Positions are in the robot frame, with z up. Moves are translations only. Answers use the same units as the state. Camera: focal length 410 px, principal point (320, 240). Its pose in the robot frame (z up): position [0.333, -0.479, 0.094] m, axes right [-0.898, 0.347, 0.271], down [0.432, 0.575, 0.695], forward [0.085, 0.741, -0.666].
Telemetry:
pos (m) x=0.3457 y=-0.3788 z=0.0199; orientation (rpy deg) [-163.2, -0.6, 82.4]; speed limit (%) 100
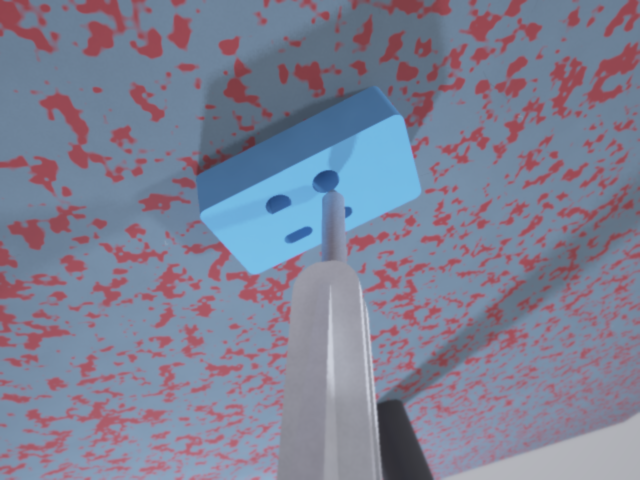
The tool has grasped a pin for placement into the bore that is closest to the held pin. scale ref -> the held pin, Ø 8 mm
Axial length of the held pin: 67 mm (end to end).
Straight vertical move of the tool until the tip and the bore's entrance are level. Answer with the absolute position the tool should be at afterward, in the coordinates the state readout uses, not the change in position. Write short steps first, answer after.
Now at x=0.3457 y=-0.3788 z=0.0199
Move by x=0.0000 y=0.0000 z=-0.0030
x: 0.3457 + 0.0000 = 0.3457
y: -0.3788 + 0.0000 = -0.3788
z: 0.0199 - 0.0030 = 0.0169
Answer: x=0.3457 y=-0.3788 z=0.0169
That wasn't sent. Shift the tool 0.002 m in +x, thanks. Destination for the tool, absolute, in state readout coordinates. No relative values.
x=0.3477 y=-0.3788 z=0.0199
